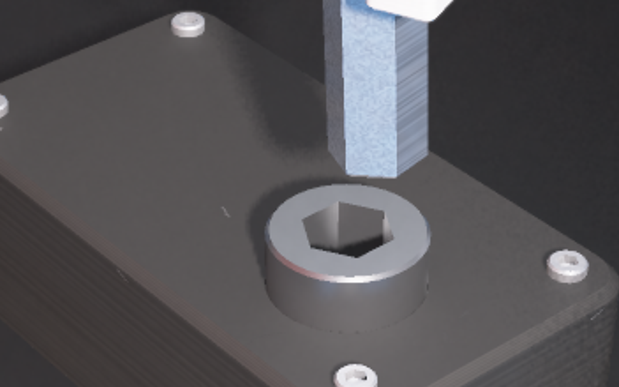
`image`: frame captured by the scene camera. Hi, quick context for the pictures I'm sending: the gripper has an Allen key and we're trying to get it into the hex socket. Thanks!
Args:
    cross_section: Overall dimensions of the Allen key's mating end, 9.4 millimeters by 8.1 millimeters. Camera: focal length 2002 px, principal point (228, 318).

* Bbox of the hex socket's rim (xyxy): [302, 202, 393, 256]

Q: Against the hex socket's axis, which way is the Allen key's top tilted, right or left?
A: Left

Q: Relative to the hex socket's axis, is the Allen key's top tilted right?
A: No
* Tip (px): (377, 157)

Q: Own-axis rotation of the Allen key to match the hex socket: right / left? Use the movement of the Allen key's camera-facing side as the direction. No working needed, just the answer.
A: Left

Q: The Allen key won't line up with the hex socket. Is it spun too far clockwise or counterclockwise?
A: It's spun 10° too far counterclockwise.
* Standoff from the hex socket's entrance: 14.0 mm
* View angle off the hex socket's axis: 54°
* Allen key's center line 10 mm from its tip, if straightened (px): (380, 65)
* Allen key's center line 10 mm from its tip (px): (376, 63)
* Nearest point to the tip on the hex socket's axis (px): (350, 111)
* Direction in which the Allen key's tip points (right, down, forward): [0.06, 0.81, 0.59]
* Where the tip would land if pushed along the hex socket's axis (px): (373, 276)
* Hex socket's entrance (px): (347, 229)

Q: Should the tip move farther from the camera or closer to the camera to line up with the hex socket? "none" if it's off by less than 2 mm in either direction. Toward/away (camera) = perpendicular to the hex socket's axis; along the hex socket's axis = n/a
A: Farther

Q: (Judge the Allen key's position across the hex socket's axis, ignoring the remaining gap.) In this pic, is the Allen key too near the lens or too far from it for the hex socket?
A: Too near
